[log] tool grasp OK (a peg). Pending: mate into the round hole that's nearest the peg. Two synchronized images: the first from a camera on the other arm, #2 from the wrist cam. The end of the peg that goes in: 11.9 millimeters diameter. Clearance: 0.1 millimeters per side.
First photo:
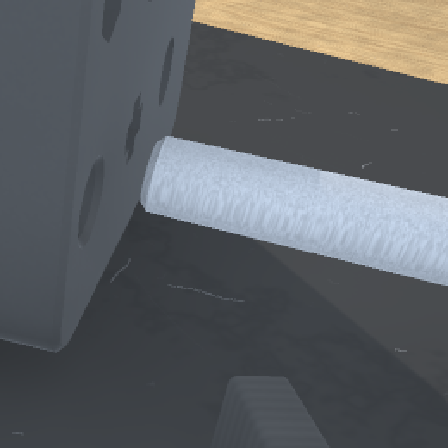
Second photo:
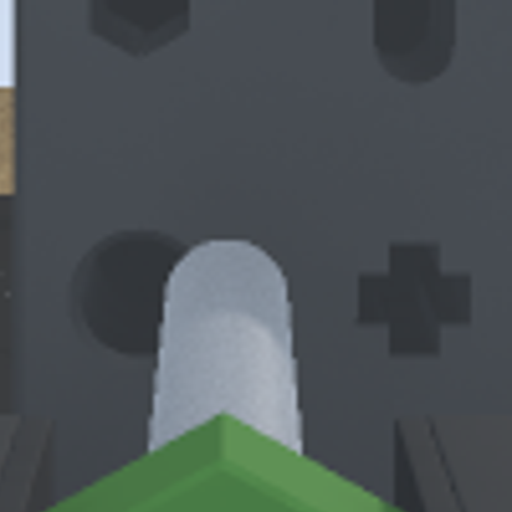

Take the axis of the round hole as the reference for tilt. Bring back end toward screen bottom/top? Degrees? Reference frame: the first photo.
Toward screen top, 3°

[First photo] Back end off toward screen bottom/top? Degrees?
Toward screen bottom, 3°

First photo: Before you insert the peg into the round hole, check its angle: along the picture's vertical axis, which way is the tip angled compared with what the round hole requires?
Up

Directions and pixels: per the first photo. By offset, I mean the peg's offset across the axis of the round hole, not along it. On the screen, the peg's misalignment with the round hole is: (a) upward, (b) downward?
(a) upward

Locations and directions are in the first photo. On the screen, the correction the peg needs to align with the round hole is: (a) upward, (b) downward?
(b) downward

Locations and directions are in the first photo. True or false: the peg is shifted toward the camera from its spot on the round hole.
False

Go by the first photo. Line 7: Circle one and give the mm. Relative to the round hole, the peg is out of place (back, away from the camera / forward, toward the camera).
Back, away from the camera, 6.9 mm

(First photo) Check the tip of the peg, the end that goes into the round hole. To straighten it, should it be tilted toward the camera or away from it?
Away from it

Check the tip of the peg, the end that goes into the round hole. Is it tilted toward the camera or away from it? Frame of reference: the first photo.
Toward the camera
